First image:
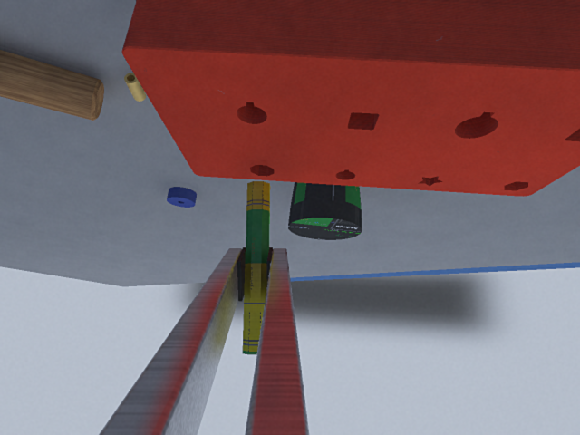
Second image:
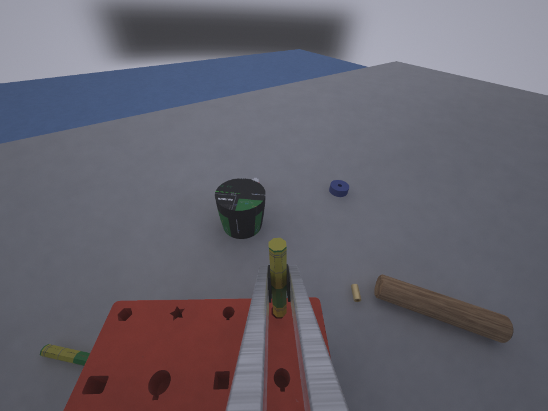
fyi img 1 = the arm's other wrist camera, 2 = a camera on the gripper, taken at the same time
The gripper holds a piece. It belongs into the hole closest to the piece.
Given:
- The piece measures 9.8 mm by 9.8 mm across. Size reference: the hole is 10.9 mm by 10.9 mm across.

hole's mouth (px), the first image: (262, 170)
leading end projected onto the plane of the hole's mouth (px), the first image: (260, 167)
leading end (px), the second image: (279, 310)
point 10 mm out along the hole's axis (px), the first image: (259, 190)
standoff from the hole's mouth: 8.7 mm
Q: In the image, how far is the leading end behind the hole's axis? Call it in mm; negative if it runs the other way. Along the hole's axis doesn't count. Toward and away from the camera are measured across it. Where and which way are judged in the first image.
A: -3.3
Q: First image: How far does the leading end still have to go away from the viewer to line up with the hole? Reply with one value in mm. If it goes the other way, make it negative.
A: +3.3
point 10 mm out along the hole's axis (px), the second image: (279, 305)
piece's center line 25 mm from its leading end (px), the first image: (257, 240)
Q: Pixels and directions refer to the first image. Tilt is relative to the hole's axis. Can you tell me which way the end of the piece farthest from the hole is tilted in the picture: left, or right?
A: Right
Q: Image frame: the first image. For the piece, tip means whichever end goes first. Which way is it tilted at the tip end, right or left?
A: left
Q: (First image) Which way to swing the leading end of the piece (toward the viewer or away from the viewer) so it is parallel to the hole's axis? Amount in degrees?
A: away, 5°
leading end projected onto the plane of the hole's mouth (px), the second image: (279, 315)
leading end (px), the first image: (258, 184)
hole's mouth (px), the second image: (278, 311)
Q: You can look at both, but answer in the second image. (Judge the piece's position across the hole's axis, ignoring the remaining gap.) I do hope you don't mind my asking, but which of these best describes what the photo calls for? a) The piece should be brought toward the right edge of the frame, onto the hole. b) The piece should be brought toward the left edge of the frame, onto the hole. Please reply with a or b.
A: b
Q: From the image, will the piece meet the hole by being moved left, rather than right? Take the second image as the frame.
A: Yes
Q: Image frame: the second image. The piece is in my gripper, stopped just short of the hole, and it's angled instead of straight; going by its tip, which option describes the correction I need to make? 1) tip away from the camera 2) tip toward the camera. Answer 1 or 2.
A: 1
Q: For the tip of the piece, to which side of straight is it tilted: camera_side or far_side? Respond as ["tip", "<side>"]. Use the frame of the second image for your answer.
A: ["tip", "camera_side"]
